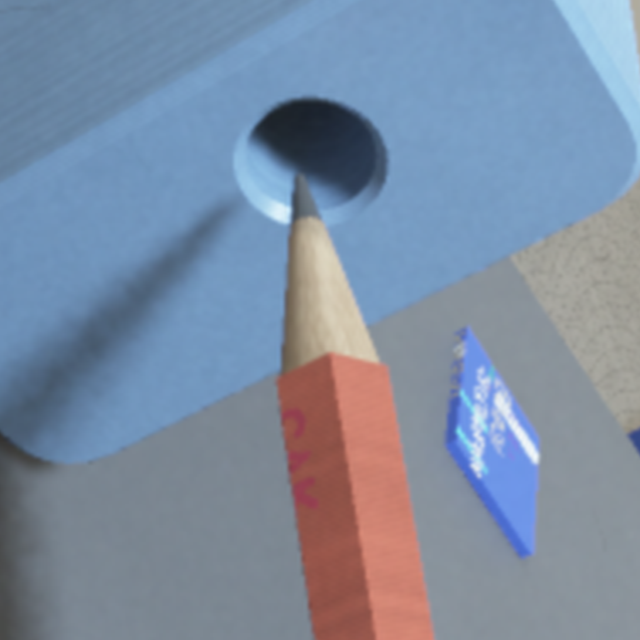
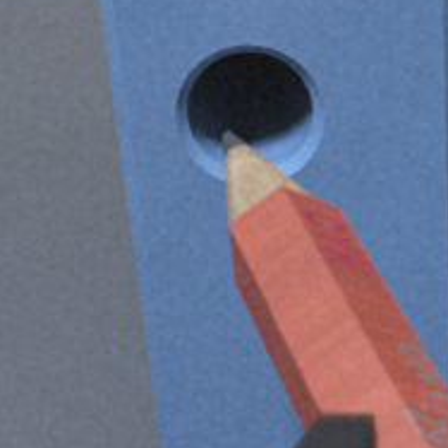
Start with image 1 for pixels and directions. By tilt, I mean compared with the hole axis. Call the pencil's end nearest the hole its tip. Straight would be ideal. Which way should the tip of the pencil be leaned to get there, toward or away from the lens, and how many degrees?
Away from the lens, 10°

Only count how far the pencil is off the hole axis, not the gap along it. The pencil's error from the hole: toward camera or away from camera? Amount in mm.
Toward camera, 2 mm.

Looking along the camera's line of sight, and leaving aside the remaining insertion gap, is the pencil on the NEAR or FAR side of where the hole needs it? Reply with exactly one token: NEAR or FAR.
NEAR

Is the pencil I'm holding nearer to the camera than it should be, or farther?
It's nearer than it should be.

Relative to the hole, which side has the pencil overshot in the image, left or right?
Left

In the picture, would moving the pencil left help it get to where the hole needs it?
No

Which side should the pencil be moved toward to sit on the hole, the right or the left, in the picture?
right

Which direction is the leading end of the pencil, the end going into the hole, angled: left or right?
left
